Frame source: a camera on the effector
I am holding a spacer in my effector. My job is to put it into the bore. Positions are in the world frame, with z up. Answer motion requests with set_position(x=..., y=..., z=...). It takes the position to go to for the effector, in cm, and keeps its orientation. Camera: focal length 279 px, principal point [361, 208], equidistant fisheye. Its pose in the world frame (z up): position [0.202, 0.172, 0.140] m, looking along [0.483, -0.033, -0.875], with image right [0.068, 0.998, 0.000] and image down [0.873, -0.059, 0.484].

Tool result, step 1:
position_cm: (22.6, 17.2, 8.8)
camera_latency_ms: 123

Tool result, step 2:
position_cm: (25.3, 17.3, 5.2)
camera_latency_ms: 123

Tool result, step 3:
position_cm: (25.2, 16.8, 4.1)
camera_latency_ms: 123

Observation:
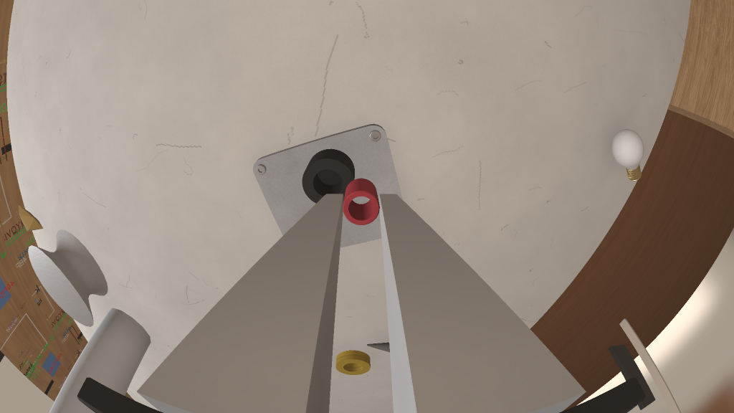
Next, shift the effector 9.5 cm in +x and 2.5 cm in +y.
set_position(x=34.7, y=19.3, z=4.1)
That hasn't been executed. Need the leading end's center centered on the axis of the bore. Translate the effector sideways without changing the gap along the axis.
set_position(x=25.0, y=15.2, z=4.1)
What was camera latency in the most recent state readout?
123 ms
